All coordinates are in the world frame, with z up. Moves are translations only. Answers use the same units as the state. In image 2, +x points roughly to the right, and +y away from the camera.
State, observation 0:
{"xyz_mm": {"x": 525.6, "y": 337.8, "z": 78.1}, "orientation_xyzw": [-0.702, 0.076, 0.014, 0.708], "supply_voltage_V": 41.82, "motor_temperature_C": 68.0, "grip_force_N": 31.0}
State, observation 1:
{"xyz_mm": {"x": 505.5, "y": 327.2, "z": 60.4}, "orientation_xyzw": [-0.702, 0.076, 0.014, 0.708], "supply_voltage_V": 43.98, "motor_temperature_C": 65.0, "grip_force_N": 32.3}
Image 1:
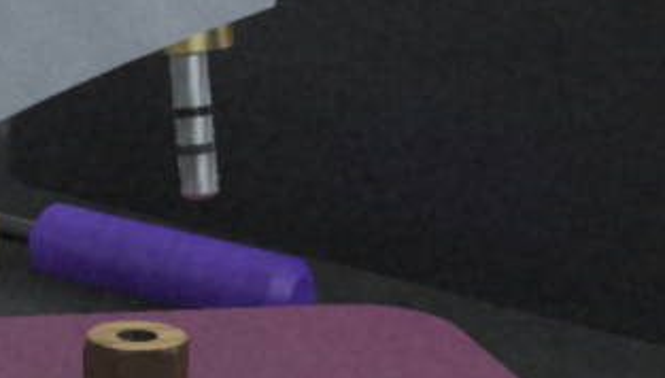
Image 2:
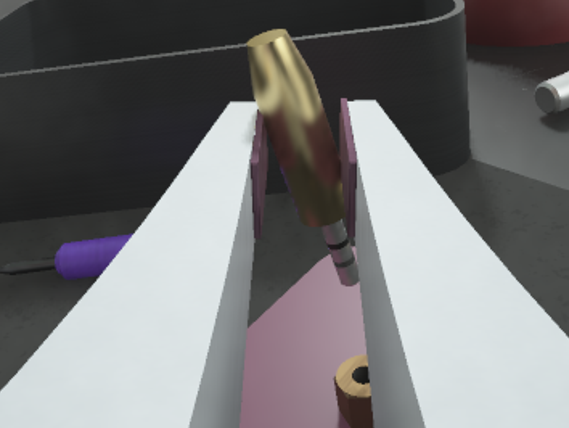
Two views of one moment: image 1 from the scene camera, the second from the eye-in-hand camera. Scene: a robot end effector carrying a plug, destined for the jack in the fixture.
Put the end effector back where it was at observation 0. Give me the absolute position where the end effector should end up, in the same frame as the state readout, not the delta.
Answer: {"x": 525.6, "y": 337.8, "z": 78.1}
